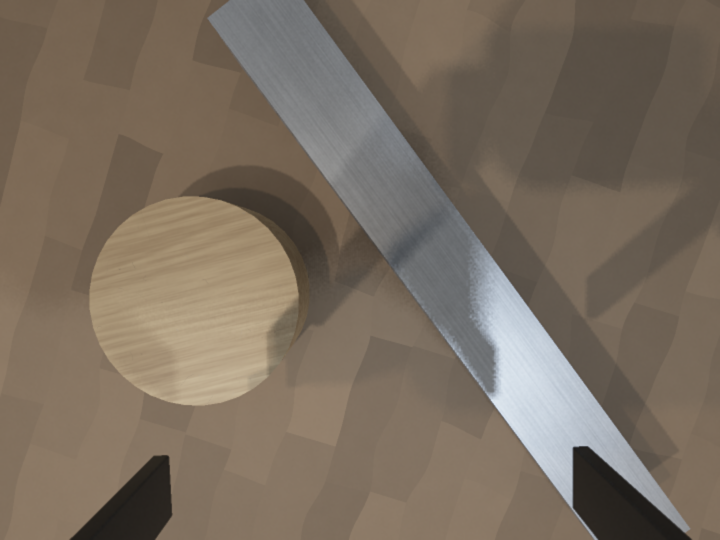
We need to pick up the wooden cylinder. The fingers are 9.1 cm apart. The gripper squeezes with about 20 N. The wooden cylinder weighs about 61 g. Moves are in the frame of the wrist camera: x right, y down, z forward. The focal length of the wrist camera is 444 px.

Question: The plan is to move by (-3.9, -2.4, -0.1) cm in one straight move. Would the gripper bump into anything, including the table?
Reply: No.

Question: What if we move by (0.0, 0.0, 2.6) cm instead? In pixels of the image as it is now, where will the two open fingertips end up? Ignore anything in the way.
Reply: (211, 440) and (526, 433)

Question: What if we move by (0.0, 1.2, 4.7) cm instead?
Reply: (231, 451) and (503, 445)

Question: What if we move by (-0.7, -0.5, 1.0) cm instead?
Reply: (160, 443) and (521, 435)

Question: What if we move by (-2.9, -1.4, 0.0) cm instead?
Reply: (45, 422) and (441, 413)

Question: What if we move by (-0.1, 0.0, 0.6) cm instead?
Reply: (179, 471) and (553, 463)

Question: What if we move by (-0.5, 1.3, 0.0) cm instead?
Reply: (151, 539) and (549, 532)

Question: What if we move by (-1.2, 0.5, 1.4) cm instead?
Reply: (147, 478) and (497, 471)
